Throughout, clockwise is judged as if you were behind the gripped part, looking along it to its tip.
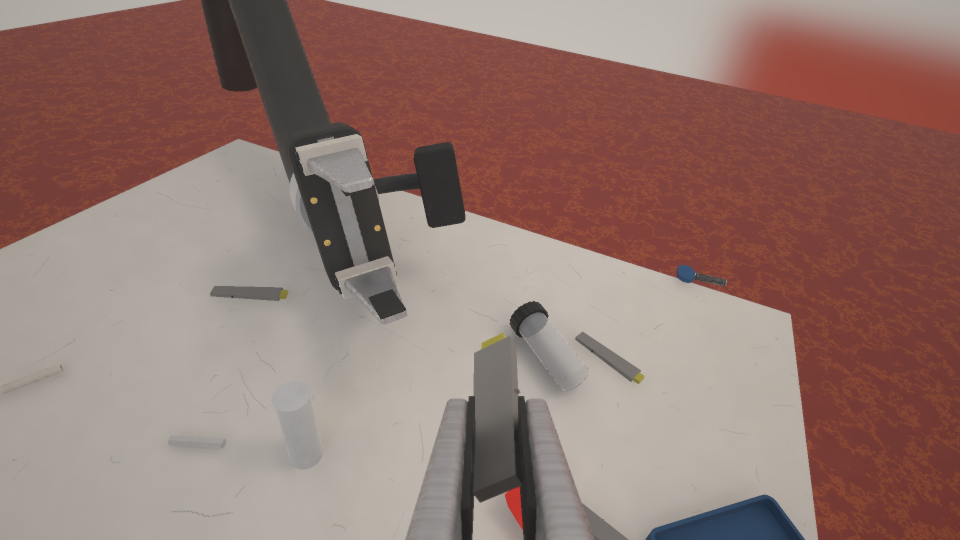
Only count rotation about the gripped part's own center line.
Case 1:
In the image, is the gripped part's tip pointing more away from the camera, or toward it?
Away
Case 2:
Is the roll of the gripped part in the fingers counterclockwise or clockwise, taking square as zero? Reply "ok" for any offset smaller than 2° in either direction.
Counterclockwise
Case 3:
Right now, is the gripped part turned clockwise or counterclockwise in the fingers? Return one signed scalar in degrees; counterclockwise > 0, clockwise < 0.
29
